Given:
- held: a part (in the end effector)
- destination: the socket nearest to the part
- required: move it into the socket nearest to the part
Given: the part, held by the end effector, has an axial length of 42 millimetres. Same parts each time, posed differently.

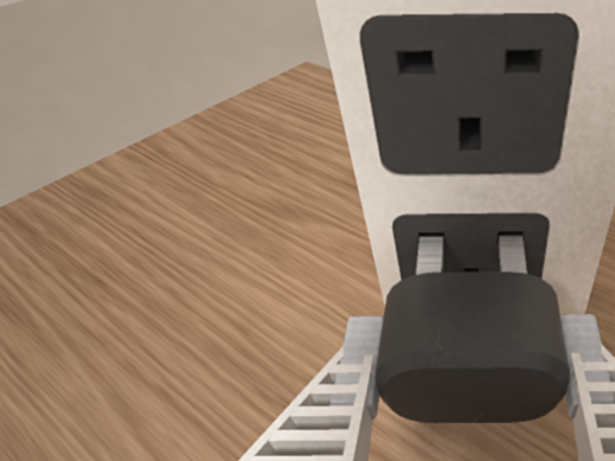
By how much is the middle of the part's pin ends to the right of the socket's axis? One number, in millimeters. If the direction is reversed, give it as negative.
0.0
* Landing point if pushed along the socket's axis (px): (471,261)

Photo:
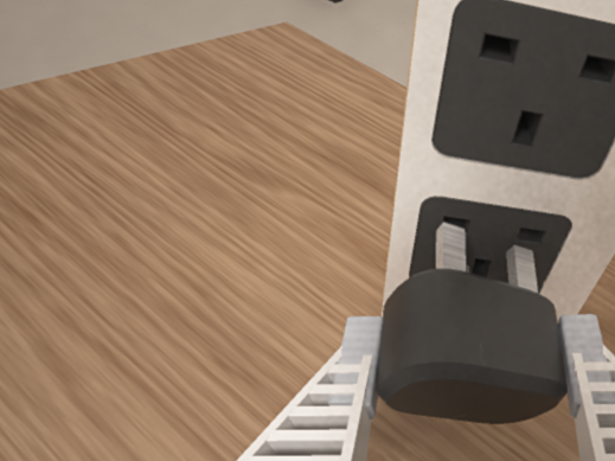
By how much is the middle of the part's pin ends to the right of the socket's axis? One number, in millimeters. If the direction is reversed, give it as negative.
-5.0
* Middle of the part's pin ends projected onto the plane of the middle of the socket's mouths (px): (469,246)

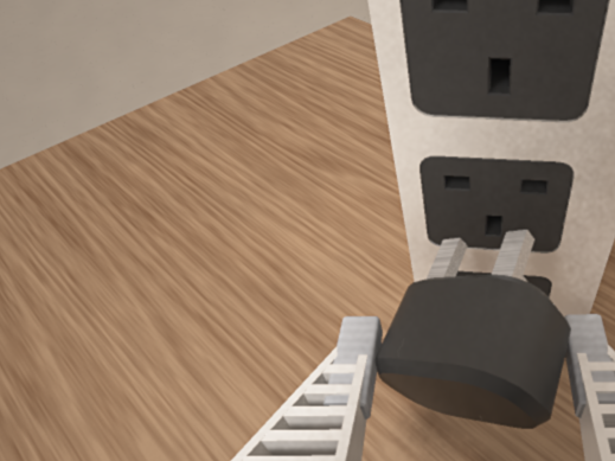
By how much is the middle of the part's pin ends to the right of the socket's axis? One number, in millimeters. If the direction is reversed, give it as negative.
+3.7
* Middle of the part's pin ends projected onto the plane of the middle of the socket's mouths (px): (506,218)

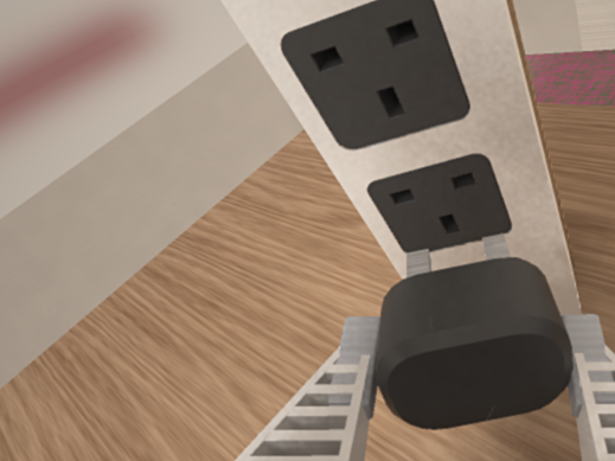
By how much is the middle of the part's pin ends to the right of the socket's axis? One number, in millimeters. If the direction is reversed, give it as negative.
+7.0
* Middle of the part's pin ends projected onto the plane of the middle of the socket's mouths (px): (462,205)

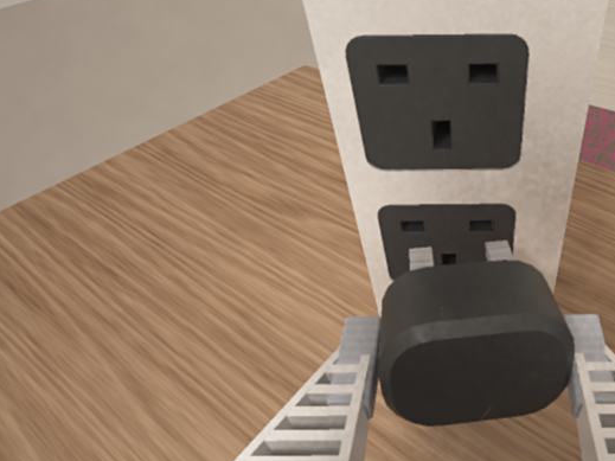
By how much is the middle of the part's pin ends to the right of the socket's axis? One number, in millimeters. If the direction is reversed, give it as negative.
+3.8
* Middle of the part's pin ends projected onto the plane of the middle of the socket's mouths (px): (460,238)

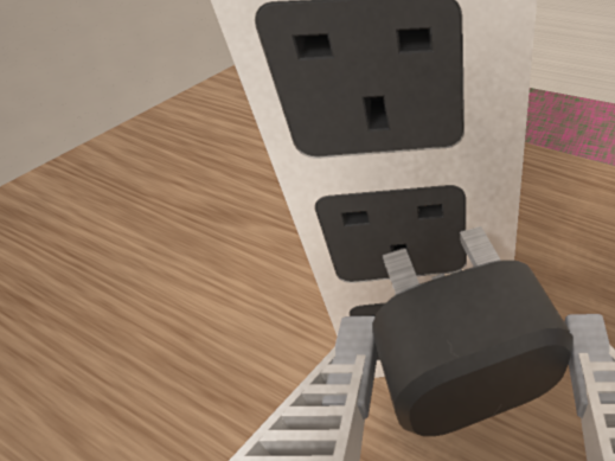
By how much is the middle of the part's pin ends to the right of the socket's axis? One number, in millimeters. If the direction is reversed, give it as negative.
+11.1
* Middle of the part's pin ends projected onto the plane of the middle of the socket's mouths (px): (432,234)

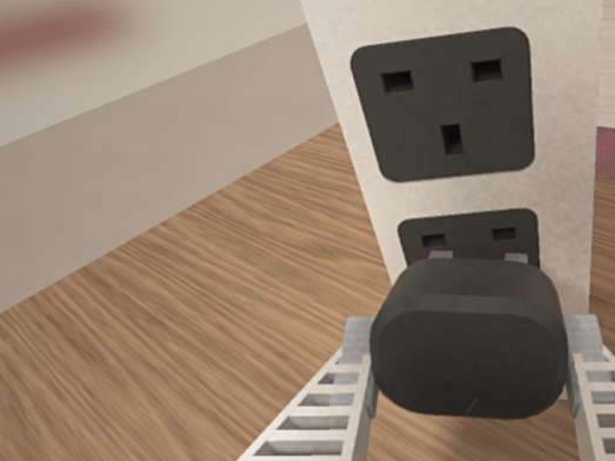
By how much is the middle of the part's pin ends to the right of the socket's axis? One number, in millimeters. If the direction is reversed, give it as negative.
+1.9
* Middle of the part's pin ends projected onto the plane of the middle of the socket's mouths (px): (478,262)

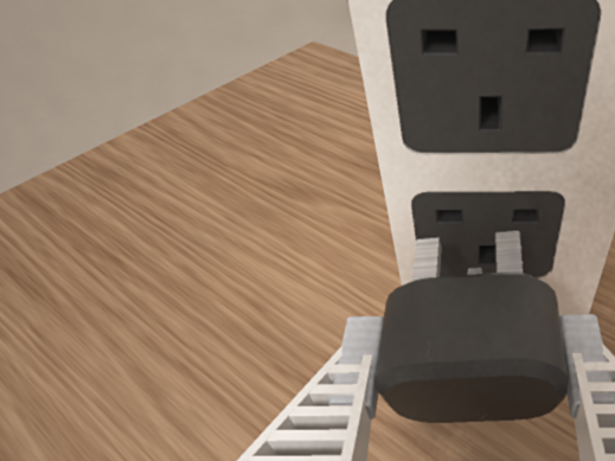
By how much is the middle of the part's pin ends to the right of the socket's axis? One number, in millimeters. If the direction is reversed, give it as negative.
-4.3
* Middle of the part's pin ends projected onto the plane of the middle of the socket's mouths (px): (472,239)
